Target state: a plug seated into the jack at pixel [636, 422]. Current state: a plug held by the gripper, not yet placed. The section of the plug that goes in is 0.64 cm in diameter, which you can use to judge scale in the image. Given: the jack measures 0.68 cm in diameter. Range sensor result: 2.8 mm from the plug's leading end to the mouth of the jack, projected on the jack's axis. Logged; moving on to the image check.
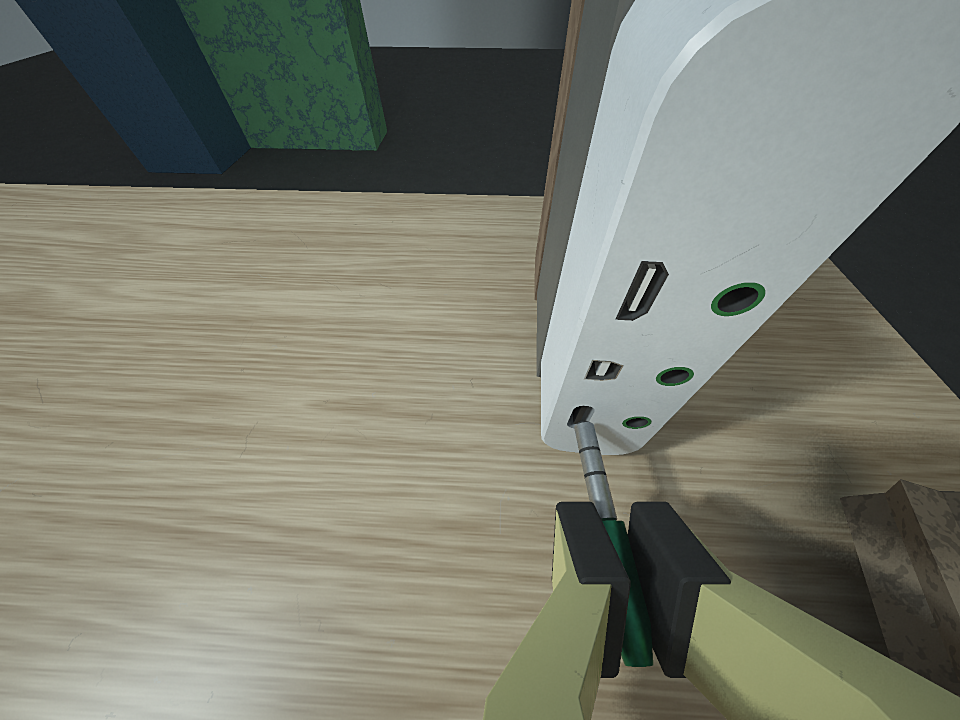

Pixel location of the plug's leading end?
(583,423)
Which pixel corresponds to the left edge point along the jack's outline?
(625,423)
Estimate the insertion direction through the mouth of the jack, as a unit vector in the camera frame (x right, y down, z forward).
[0.10, -0.80, 0.59]
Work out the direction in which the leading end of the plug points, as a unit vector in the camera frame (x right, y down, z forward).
[-0.04, -0.80, 0.60]
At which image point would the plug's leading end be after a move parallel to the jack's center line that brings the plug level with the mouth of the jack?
(582,416)
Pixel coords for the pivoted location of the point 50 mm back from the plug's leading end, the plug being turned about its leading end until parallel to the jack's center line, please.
(599,614)
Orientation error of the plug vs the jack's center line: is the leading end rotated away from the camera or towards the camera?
towards
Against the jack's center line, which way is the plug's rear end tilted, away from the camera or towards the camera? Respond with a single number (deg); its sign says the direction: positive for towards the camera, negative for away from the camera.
-2.6
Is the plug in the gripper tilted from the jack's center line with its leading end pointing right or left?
left
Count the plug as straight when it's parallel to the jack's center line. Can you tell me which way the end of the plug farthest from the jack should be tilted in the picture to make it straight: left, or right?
Left
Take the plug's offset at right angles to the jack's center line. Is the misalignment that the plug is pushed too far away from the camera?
No
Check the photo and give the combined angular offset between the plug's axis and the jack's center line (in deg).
7.7 degrees
